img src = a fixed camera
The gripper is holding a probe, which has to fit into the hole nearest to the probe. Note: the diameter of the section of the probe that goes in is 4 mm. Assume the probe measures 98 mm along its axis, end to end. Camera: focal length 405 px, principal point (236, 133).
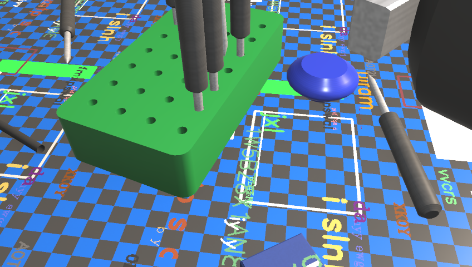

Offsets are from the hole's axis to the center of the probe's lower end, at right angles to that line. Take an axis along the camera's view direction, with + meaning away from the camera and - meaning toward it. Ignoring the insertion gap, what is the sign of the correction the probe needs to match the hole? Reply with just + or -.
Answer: -
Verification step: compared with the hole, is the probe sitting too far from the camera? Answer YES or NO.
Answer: YES
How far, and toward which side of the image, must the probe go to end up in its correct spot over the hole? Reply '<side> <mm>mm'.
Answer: right 1.5mm
